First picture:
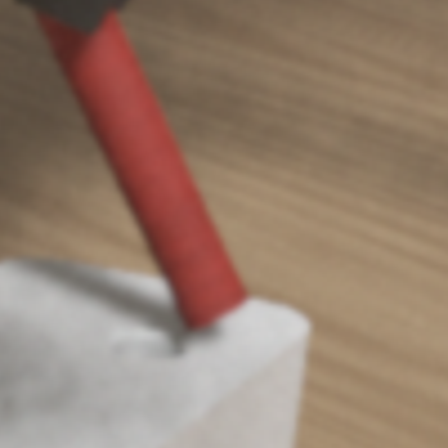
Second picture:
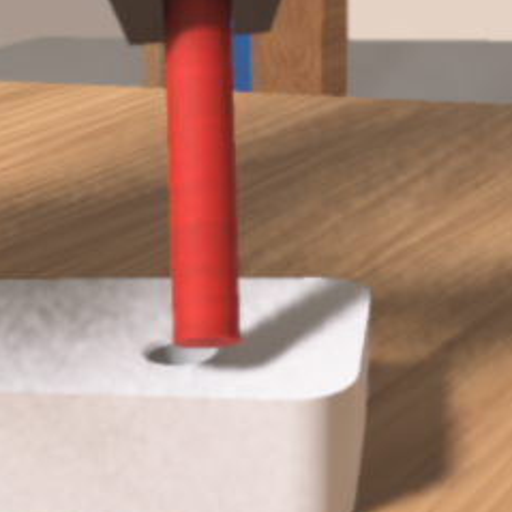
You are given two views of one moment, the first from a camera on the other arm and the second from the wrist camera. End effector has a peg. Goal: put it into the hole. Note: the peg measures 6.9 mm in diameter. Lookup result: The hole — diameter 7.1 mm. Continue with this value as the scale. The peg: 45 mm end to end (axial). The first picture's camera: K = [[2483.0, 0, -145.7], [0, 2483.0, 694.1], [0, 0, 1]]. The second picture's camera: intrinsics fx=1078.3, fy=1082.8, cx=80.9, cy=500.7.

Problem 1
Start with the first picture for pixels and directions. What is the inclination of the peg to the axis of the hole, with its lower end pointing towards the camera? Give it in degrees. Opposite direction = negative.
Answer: 7
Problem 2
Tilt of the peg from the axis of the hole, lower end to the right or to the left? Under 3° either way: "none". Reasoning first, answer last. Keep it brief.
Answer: Lower end at (218, 314)
30 mm back along its center line: (84, 33)
If it were straight, that would be at (255, 4)
The difference has a component of 168.2 px to the left
At about 10.72 px/mm, that's 168.2 / 10.72 = 15.7 mm
Its rear end leans asin(15.7 / 30) = 32° that way, so its lower end points to the right
Answer: right
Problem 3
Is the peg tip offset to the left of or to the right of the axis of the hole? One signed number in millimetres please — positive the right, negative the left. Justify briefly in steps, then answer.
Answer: Lower end at (218, 314), hole at (148, 344)
Gap along the axis ≈ 3.1 mm
Pushed straight in, it lands at (214, 344)
Its miss has a component of 65.5 px to the right
Scale that way ≈ 10.22 px/mm
Offset = 65.5 / 10.22 = 6.4 mm
Answer: 6.4
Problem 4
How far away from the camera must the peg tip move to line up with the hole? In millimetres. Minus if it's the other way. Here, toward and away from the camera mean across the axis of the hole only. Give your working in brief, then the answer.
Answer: The first picture: lower end at (218, 314), hole at (148, 344)
The second picture: lower end at (206, 342), hole at (179, 350)
Let g be the gap along the axis, d the offset away from the first picture's camera, and s the offset to the right in the first picture
s ≈ 6.4 mm
In the first picture it looks 3.5 mm out along the axis: 0.94 g + 0.34 d = 3.5
In the second picture it looks 2.8 mm across the axis (right is positive): 0.99 d + 0.14 s = 2.8
Solving: g = 3.0 mm, d = 1.9 mm
Answer: -1.9
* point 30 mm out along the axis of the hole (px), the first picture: (181, 37)
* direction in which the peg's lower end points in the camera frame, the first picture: [0.46, 0.85, 0.25]
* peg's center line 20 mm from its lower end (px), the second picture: (201, 147)
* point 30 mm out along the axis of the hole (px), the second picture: (162, 53)
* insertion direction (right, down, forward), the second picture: [0.10, 0.86, 0.50]
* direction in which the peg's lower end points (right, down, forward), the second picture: [0.02, 1.00, -0.04]
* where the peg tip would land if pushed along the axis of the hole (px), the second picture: (207, 371)
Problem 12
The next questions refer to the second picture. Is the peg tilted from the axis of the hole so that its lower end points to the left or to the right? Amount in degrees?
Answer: 1° left
